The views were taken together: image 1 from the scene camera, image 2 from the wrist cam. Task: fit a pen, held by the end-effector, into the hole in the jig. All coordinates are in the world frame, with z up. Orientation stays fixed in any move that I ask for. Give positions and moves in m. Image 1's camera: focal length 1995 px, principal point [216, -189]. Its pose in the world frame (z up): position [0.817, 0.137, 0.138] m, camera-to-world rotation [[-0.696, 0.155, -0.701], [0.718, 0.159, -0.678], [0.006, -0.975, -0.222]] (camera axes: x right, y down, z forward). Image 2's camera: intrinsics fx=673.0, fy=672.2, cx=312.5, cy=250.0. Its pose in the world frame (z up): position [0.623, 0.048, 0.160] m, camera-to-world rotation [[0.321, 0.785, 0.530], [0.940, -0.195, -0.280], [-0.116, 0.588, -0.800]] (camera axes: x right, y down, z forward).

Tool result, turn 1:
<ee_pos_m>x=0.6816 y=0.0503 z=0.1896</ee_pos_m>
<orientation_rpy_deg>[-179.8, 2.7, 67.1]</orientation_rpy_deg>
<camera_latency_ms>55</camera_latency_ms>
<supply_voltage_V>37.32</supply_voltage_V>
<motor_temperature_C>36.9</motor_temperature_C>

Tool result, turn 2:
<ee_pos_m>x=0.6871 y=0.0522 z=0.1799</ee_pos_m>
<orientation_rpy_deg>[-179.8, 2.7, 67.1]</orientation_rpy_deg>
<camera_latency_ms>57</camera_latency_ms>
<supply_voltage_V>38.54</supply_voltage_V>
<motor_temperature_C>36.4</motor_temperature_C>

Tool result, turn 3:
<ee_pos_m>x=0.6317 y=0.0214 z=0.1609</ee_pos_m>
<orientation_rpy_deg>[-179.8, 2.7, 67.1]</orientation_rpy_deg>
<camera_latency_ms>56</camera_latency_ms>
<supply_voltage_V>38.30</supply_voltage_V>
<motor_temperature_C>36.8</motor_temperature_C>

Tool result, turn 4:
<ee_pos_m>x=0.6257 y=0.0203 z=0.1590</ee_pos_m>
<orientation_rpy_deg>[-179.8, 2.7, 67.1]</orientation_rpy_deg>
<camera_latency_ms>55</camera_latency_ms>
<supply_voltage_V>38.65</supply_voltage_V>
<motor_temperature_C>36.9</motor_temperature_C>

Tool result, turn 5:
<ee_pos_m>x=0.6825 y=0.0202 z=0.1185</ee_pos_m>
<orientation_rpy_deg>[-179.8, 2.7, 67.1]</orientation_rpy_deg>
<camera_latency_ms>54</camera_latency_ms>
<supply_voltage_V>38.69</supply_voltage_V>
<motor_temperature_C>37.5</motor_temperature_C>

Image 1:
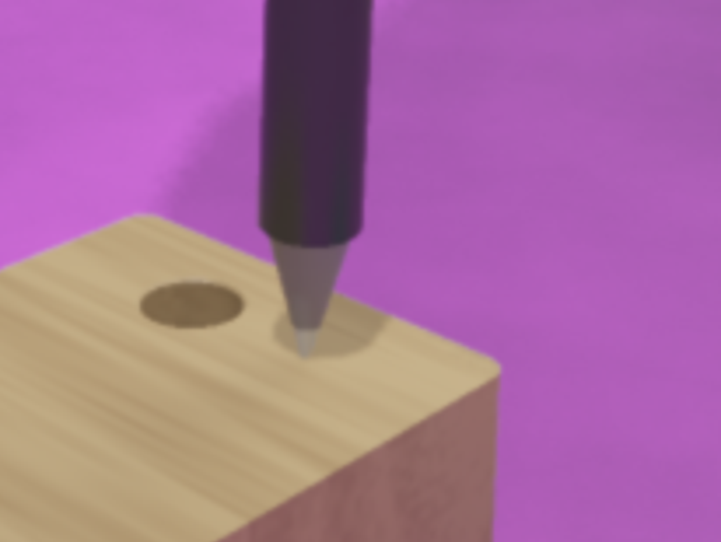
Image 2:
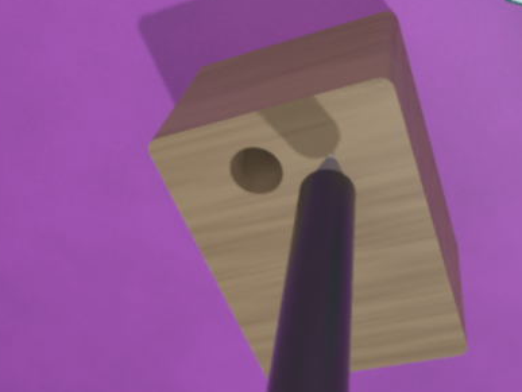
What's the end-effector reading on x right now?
0.6825 m
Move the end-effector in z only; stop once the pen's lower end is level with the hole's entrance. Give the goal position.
x=0.6825 y=0.0202 z=0.1183
